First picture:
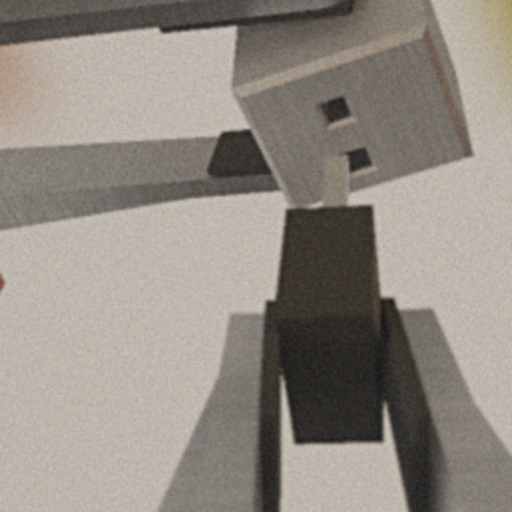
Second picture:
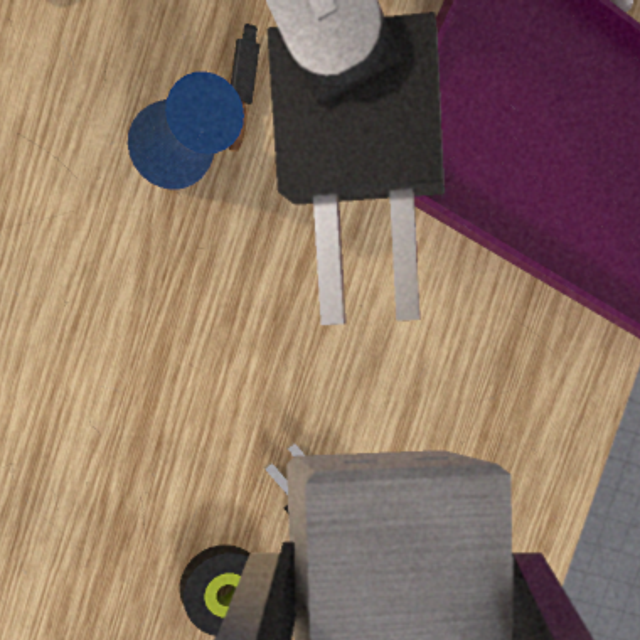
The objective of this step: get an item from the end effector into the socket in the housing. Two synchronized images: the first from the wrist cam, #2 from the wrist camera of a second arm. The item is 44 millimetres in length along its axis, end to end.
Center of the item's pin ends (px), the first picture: (340, 193)
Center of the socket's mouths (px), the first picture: (347, 137)
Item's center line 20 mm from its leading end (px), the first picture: (336, 269)
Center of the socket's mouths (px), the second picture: (398, 460)
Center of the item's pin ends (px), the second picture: (370, 322)
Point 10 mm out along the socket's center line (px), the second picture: (397, 398)
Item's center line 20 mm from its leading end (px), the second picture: (363, 194)
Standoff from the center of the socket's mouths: 22.3 mm
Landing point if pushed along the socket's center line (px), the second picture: (374, 461)
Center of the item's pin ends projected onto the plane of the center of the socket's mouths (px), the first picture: (337, 121)
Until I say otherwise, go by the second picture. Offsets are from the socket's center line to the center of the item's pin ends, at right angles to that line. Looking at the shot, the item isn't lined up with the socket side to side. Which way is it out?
Left
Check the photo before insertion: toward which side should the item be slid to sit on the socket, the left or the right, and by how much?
The right, 3.9 mm
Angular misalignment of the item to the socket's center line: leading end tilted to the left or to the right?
Right
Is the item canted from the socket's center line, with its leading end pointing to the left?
No
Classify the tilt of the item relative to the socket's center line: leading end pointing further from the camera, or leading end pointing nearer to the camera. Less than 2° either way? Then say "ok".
Further
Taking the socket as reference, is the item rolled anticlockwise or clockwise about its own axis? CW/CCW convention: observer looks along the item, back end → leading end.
Clockwise
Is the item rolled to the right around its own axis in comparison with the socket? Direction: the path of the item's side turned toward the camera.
No
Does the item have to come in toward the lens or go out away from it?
out
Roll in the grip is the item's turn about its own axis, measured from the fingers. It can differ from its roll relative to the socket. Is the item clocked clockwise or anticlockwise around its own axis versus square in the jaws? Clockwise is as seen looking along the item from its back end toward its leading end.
Anticlockwise
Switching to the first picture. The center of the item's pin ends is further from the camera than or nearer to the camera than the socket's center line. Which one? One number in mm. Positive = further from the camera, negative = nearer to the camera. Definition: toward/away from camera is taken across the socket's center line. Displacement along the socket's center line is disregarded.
-3.7
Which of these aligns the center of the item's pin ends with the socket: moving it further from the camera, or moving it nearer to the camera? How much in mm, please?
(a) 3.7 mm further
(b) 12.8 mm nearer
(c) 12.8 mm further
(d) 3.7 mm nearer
a
